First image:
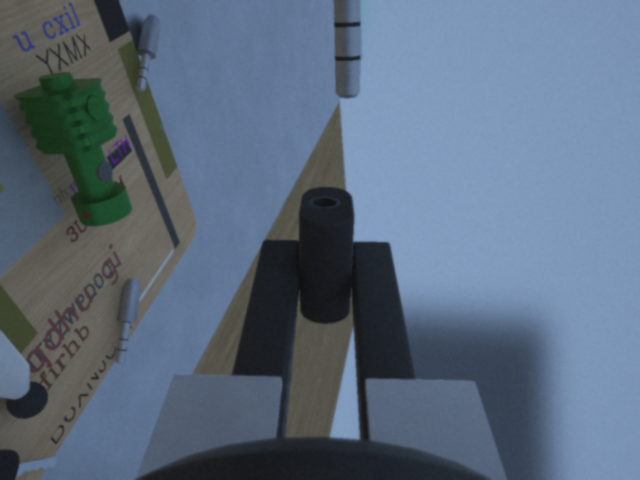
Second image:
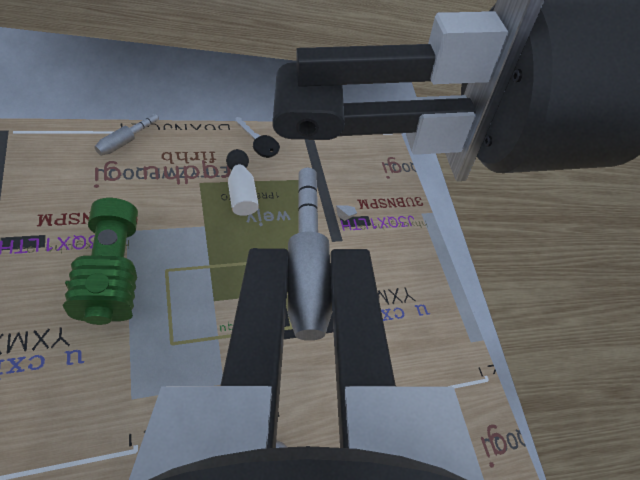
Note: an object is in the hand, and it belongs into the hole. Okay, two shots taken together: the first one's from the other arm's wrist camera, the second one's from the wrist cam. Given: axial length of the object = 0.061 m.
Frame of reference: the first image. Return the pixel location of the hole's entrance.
(324, 202)
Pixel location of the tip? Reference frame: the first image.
(347, 96)
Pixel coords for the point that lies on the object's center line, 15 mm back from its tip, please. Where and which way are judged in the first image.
(347, 33)
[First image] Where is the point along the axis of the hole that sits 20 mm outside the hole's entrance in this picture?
(325, 133)
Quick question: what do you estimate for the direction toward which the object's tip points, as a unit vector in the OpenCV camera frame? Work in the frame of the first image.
[0.04, 0.88, 0.47]
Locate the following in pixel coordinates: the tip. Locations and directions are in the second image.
(307, 171)
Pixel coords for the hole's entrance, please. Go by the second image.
(307, 127)
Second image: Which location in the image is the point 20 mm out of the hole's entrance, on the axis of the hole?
(306, 163)
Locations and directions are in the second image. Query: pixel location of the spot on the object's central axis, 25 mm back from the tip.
(308, 230)
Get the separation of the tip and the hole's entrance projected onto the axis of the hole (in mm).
29.7
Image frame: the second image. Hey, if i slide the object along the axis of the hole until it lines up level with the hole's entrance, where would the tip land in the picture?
(308, 116)
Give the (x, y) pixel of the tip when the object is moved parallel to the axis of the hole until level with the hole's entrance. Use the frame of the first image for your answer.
(343, 203)
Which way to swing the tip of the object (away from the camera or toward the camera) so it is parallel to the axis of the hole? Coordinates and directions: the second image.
Away
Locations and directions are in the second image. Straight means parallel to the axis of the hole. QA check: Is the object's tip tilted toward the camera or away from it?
The tip is tilted 3° toward the camera.
